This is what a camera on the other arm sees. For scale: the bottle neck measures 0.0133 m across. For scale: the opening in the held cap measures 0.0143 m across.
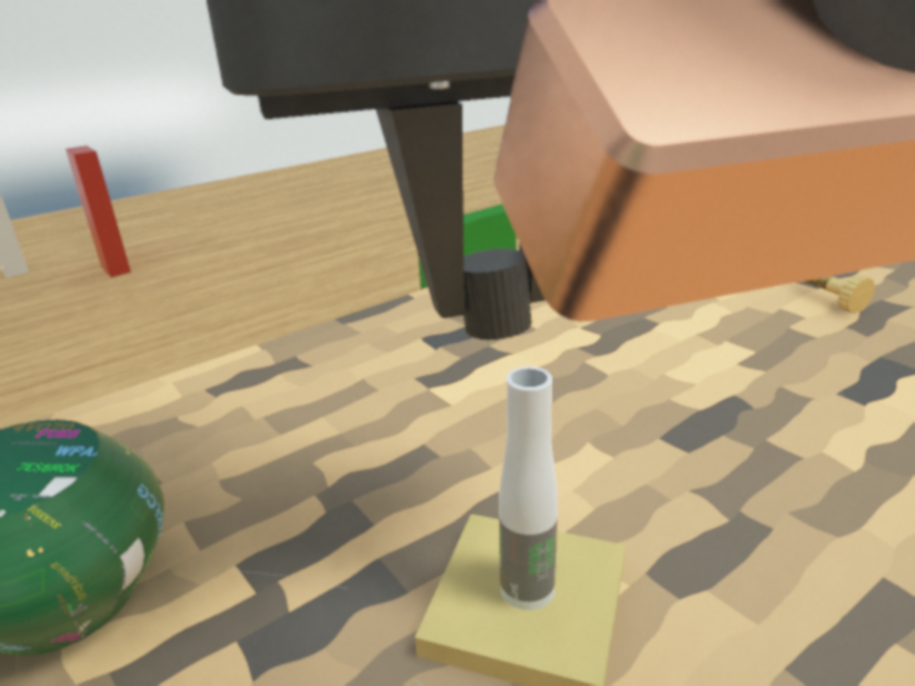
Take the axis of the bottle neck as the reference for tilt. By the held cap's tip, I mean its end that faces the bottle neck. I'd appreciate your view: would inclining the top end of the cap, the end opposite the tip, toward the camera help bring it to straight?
Yes
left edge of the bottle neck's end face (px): [506, 377]

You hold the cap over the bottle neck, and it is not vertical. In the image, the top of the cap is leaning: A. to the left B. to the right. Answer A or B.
A

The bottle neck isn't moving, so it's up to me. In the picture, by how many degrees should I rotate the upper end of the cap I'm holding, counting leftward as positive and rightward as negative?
-6°
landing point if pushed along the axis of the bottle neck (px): [499, 364]
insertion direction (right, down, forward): [0.04, 0.88, 0.47]
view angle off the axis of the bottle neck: 59°
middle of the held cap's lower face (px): [498, 325]

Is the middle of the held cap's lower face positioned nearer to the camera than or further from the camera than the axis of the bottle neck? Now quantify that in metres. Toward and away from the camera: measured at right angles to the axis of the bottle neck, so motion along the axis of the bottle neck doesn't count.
0.0079 m further
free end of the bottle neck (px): [529, 377]

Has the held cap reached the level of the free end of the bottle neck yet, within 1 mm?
no
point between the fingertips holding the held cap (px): [494, 306]
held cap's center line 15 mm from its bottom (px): [492, 278]
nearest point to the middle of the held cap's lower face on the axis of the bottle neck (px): [529, 338]
